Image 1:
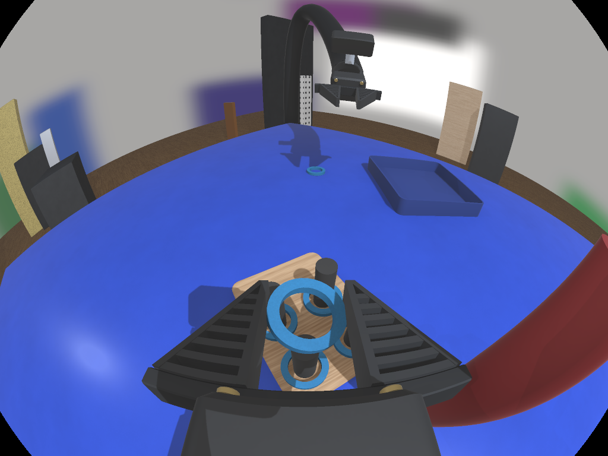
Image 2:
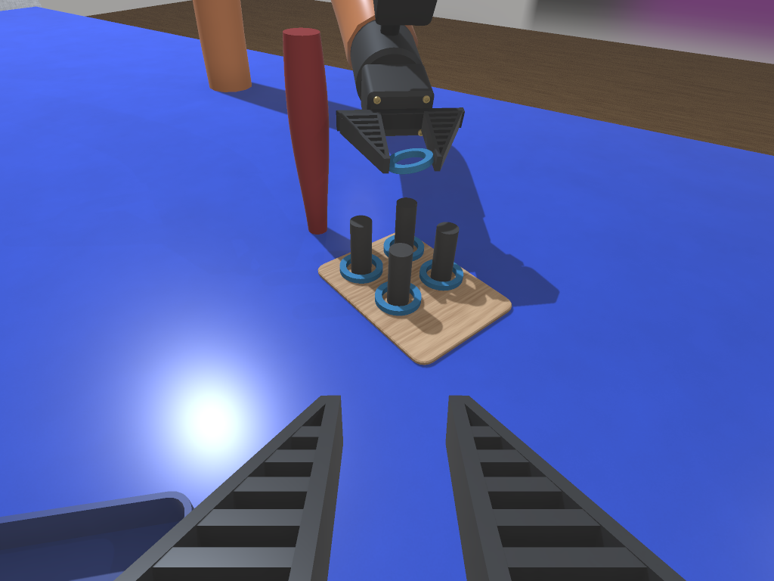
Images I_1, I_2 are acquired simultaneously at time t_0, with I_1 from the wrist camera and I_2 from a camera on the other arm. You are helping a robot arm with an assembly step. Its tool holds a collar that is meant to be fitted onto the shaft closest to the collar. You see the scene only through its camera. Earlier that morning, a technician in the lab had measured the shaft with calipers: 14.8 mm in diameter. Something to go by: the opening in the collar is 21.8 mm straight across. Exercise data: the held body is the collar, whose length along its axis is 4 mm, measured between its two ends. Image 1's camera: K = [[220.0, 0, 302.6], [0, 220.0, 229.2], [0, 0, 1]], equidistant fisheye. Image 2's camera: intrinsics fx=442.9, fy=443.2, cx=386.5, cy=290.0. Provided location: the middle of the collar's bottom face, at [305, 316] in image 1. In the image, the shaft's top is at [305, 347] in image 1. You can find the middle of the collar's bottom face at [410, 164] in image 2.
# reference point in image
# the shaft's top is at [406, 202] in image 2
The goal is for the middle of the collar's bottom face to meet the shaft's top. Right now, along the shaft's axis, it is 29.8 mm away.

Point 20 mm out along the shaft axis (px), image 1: [305, 331]
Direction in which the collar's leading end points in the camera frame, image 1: [-0.19, 0.71, 0.68]
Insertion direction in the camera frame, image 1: [0.00, 0.78, 0.63]
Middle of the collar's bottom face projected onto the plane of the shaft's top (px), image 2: [407, 204]
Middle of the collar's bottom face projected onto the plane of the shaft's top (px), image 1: [305, 343]
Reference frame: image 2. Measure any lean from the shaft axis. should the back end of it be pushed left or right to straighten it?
right
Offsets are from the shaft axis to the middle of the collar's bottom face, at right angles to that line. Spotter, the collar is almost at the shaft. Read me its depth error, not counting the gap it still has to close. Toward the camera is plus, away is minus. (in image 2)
+2 mm
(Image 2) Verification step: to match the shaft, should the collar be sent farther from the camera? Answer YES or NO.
YES
